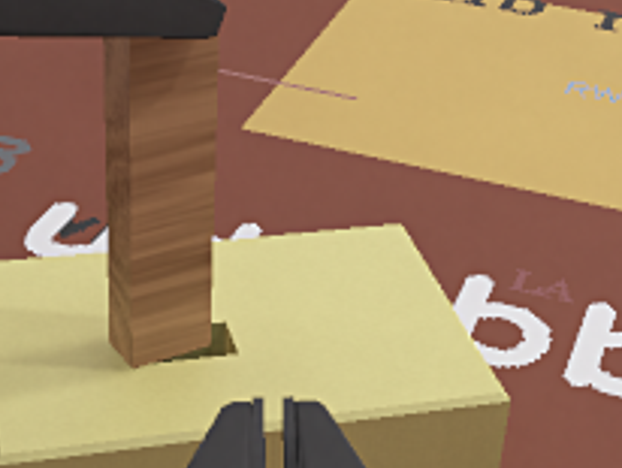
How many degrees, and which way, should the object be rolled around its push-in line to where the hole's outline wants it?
17° clockwise.

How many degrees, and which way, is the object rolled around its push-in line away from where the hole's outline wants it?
17° counterclockwise.

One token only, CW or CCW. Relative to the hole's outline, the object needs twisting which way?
CW

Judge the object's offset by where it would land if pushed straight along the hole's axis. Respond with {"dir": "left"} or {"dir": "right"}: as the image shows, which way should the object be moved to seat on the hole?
{"dir": "right"}
